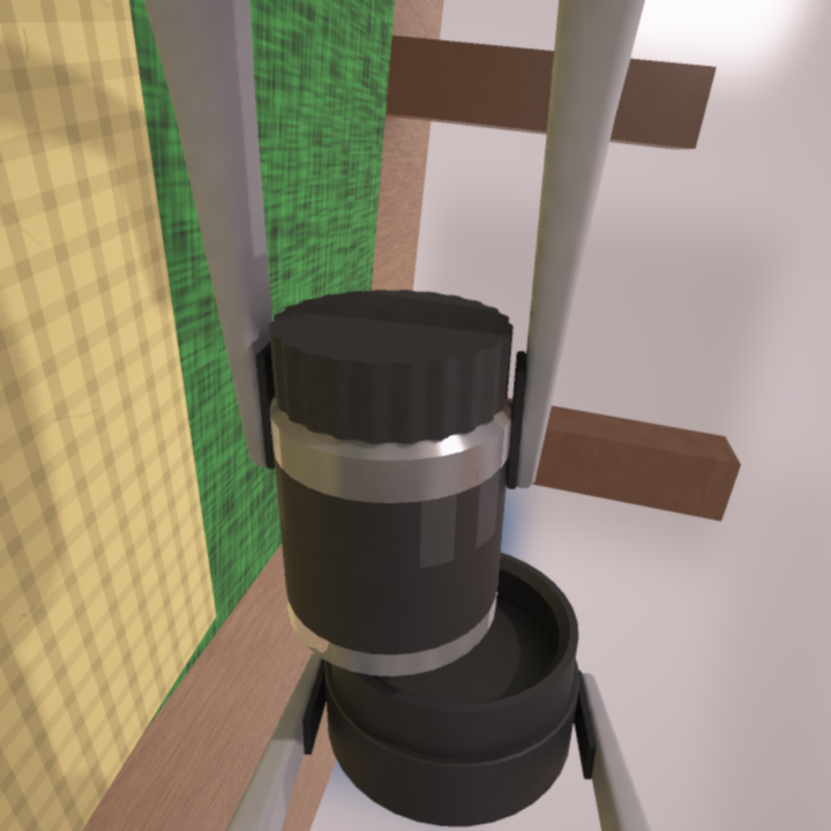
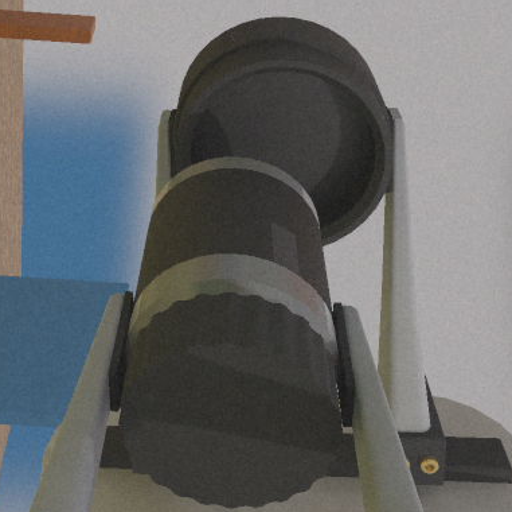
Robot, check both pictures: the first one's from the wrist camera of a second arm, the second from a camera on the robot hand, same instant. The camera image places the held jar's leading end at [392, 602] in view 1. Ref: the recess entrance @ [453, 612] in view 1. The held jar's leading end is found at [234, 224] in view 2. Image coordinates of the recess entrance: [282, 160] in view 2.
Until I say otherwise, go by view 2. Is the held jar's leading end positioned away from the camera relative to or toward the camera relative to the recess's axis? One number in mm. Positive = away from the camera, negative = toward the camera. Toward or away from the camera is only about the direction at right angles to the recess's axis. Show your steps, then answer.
View 2: leading end at [234, 224], recess at [282, 160]
View 1: leading end at [392, 602], recess at [453, 612]
Let g be the gap along the axis, d the offset away from view 2's camera, and s the offset to the right in view 2
s ≈ -12.1 mm
In view 2 it looks 14.3 mm out along the axis: 0.48 g + 0.88 d + 0.06 s = 14.3
In view 1 it looks 1.1 mm out along the axis: 0.77 g - 0.64 d = 1.1
Solving: g = 10.7 mm, d = 11.2 mm
So: +11.2
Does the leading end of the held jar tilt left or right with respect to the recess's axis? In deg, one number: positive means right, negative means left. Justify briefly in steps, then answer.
Leading end at [234, 224]
50 mm back along its center line: [229, 395]
If it were straight, that would be at [229, 384]
The difference has a component of 0.1 px left
At about 5.63 px/mm, that's 0.1 / 5.63 = 0.0 mm
Its tail end leans asin(0.0 / 50) = 0° that way
So: 0
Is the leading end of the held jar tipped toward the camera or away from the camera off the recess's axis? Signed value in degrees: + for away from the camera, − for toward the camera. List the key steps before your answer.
Leading end at [234, 224]
50 mm back along its center line: [229, 395]
If it were straight, that would be at [229, 384]
The difference has a component of 11.4 px away from the camera
At about 4.48 px/mm, that's 11.4 / 4.48 = 2.5 mm
Its tail end leans asin(2.5 / 50) = 3° that way, so its leading end points toward the camera
So: -3
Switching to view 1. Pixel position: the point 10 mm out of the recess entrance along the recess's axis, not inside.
[455, 574]
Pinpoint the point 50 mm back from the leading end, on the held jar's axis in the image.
[392, 363]
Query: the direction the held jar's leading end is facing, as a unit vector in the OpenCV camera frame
[-0.02, 0.90, 0.43]
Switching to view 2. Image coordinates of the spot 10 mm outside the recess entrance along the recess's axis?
[284, 181]
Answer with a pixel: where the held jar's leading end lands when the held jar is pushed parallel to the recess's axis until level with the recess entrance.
[234, 201]
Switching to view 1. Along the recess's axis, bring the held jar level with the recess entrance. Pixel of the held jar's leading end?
[392, 645]
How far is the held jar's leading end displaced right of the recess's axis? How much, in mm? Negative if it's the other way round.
-12.6
